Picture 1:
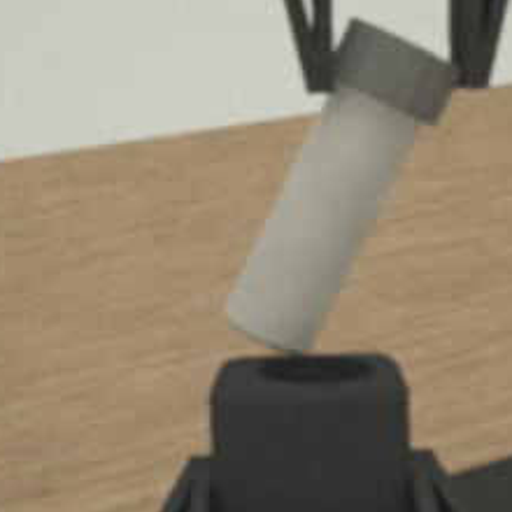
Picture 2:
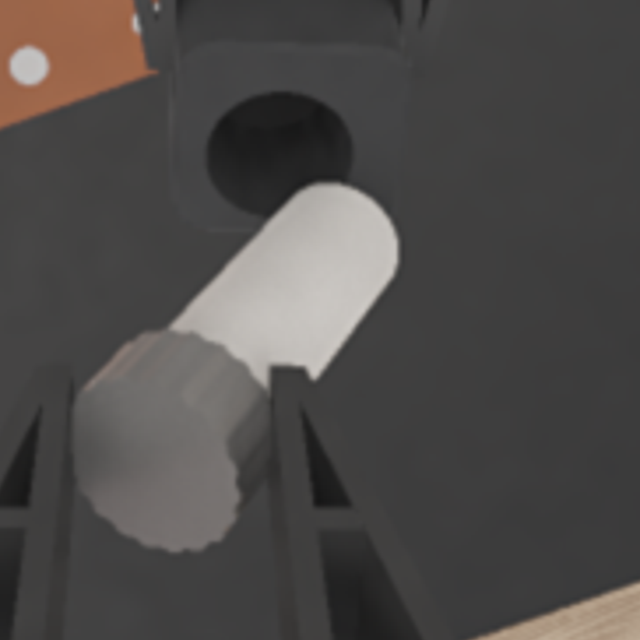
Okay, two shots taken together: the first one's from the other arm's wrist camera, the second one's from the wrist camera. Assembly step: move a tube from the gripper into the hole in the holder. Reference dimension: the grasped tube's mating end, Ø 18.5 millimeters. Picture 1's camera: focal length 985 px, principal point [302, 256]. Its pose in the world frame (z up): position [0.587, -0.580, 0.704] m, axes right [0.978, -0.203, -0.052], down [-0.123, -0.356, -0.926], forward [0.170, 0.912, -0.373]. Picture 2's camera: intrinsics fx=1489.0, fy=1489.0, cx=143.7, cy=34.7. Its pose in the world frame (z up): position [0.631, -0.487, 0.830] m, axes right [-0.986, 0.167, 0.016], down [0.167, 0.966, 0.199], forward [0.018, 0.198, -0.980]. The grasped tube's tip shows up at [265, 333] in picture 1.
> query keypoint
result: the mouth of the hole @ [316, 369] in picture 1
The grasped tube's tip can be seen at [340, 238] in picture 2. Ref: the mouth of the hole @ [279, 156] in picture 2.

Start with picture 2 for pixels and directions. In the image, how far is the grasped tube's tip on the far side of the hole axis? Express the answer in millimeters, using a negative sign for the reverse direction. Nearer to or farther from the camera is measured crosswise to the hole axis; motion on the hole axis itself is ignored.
12.6
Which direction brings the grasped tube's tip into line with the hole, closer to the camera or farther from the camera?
closer
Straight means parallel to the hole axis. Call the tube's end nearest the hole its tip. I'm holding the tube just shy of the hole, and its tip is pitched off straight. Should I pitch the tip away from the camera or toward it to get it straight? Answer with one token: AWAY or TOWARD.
TOWARD
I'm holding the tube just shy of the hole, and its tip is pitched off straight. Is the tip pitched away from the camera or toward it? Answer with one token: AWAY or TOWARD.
AWAY
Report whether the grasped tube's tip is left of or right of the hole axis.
right
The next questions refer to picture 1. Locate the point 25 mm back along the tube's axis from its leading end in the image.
[321, 218]
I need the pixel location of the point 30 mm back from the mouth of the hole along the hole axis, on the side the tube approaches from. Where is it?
[311, 207]
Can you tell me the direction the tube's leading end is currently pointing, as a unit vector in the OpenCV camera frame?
[-0.43, 0.88, 0.18]
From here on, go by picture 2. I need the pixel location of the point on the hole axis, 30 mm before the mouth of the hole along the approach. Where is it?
[294, 276]
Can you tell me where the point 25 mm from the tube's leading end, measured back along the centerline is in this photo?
[273, 317]
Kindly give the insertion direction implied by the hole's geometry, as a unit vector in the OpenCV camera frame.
[0.01, -0.45, 0.89]
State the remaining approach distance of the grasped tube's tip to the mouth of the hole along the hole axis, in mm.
5.0 mm
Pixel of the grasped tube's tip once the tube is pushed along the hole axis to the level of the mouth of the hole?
[337, 219]
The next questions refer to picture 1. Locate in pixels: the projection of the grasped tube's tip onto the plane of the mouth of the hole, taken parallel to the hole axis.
[266, 358]
